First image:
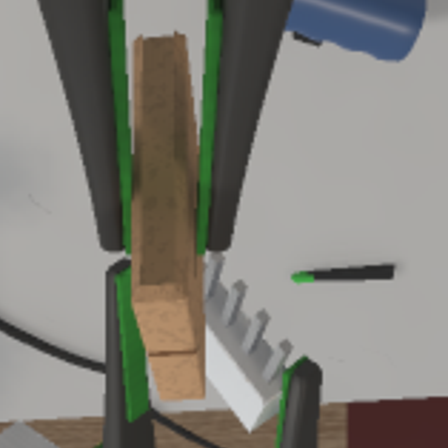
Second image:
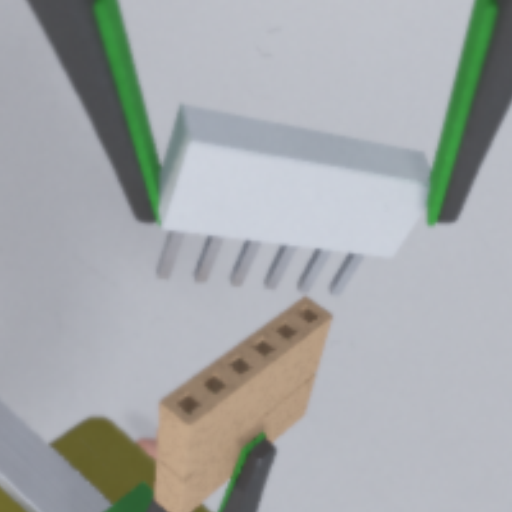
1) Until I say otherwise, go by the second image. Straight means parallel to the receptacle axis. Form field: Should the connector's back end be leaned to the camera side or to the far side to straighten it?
The back end should be leaned 4° to the far side.
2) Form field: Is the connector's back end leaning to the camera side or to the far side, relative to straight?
The back end leans 4° to the camera side.
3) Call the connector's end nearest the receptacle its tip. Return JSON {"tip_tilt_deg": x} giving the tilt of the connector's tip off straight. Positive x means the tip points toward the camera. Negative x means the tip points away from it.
{"tip_tilt_deg": -4}
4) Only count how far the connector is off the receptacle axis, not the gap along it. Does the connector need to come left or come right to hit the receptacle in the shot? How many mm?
Right, 2 mm
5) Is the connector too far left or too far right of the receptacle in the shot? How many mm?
Left, 2 mm
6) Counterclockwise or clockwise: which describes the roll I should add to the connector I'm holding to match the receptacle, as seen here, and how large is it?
Counterclockwise, 36°.
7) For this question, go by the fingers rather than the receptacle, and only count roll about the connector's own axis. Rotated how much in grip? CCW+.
+13°
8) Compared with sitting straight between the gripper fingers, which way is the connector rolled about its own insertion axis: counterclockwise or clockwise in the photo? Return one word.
counterclockwise
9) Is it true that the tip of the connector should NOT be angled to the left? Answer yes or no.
yes
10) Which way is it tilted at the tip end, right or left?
left
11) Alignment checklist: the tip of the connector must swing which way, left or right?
right
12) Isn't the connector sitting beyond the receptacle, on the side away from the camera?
Yes
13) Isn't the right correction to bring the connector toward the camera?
Yes
